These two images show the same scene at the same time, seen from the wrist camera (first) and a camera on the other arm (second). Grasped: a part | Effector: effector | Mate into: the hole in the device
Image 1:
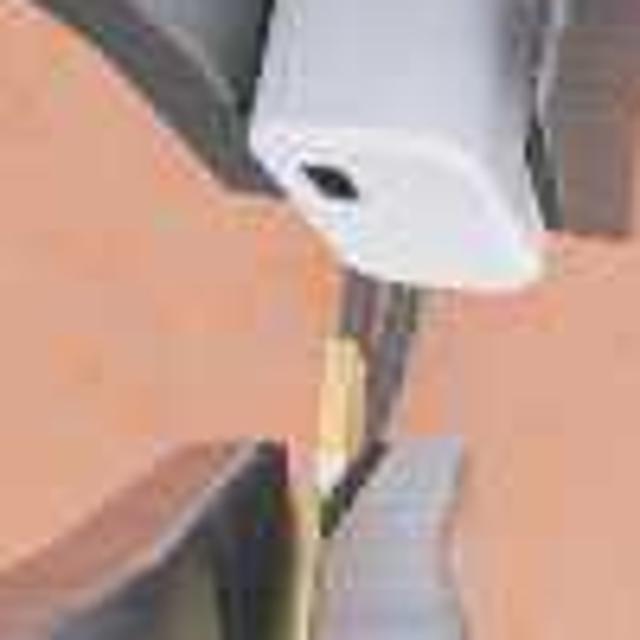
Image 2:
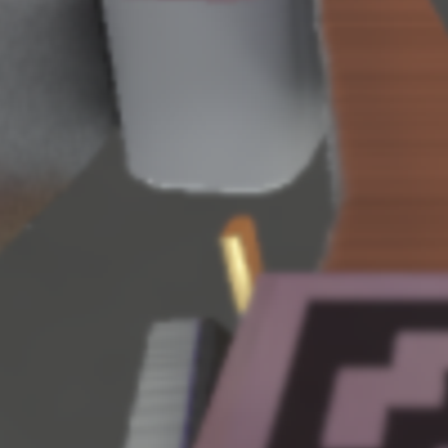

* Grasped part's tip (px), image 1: (346, 352)
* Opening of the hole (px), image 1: (332, 183)
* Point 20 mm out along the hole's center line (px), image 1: (283, 447)
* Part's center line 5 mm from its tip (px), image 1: (342, 415)
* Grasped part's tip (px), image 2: (236, 226)
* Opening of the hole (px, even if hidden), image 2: (194, 157)
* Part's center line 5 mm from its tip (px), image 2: (245, 268)
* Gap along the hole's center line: 0.011 m
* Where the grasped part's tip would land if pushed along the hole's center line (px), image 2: (225, 135)
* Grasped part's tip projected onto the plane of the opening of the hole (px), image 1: (371, 213)

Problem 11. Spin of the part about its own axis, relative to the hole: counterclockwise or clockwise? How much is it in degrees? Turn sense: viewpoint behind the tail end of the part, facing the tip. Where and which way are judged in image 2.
Can't tell exactly from this view: probably between 40 degrees clockwise and 8 degrees counterclockwise. I'd look again from closer, or from another side.

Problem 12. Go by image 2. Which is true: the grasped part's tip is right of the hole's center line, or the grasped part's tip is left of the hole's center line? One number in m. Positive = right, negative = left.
0.003

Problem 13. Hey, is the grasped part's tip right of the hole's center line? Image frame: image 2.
Yes

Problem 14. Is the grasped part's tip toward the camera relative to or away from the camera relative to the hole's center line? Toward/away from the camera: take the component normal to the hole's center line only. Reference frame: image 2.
Away

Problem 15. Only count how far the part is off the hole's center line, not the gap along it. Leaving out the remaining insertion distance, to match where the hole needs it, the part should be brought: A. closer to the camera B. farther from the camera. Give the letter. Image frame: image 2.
A

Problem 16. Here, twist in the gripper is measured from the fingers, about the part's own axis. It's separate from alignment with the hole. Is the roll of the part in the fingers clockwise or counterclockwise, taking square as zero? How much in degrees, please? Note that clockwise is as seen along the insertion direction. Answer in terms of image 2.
Hard to tell from this view: probably between 25 degrees clockwise and 24 degrees counterclockwise. A closer look or another angle would help.

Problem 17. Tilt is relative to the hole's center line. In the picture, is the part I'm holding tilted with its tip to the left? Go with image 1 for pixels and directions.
Yes

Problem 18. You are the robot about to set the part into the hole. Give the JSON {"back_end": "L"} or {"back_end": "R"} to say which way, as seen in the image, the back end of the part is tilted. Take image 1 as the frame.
{"back_end": "R"}
